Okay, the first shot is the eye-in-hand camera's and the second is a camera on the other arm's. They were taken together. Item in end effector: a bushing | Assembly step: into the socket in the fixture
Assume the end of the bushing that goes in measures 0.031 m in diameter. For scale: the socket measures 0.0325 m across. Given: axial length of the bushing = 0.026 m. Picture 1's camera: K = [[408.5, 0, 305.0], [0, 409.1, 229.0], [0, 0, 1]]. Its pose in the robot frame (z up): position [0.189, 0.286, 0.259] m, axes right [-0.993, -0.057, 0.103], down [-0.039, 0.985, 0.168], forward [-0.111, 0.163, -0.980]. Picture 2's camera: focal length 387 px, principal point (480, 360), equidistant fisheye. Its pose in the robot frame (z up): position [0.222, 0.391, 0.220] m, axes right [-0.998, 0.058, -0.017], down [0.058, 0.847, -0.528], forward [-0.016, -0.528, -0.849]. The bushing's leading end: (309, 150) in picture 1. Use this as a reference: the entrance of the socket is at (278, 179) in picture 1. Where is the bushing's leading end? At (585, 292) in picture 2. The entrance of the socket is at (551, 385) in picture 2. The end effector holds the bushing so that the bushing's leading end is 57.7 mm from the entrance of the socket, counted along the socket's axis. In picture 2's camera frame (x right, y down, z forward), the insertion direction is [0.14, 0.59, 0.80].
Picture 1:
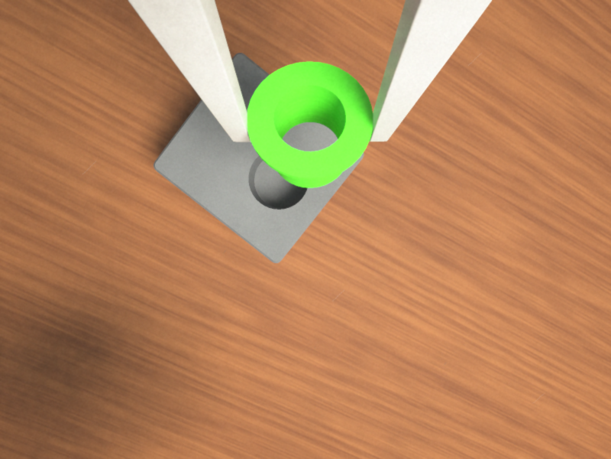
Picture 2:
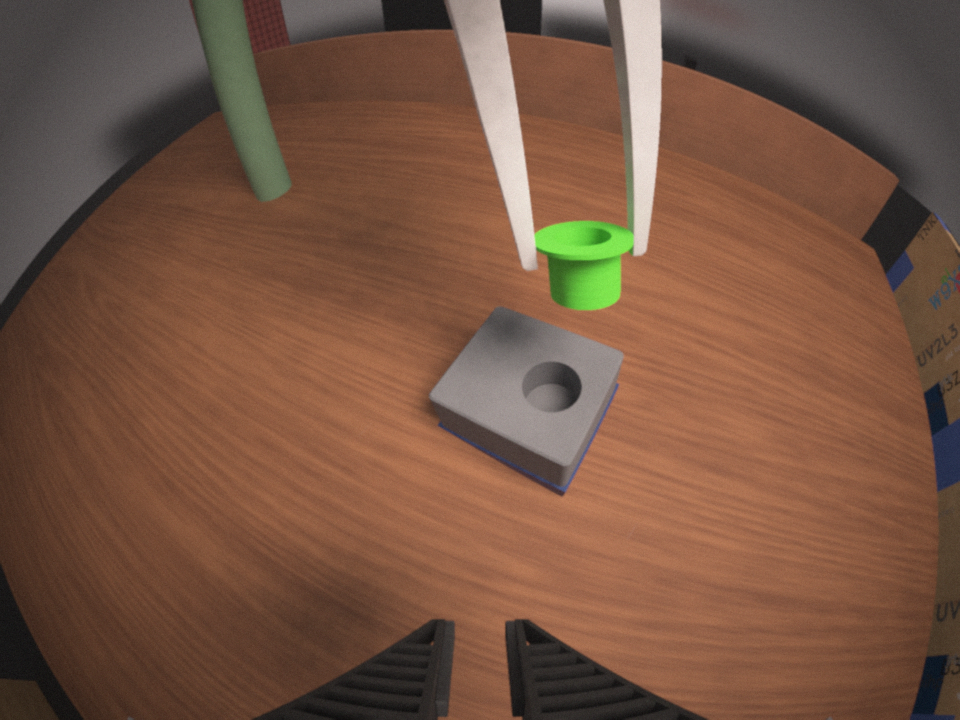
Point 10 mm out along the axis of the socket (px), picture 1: (277, 178)
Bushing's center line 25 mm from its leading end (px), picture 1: (309, 119)
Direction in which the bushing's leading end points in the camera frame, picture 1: [0.01, 0.22, 0.98]
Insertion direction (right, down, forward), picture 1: [0.01, -0.08, 1.00]
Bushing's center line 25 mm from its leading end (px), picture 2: (583, 239)
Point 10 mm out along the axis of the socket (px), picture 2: (552, 375)
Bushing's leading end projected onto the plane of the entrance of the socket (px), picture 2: (577, 367)
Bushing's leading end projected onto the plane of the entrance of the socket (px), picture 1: (309, 162)
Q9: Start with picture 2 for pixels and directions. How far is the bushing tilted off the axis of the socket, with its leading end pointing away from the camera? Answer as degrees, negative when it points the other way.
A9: -16
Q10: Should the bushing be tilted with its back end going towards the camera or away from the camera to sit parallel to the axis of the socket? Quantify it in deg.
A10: Towards, 16 deg
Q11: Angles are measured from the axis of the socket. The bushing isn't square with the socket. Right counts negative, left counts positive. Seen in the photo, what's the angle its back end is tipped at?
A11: 5°
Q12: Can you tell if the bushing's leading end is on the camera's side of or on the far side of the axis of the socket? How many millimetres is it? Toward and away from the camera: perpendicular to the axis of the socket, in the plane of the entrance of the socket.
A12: Far side, 13.3 mm
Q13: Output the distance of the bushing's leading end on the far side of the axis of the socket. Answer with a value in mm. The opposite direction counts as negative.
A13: +13.3
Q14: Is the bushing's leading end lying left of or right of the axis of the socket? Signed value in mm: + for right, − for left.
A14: +13.3
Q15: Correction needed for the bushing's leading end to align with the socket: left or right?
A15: Left
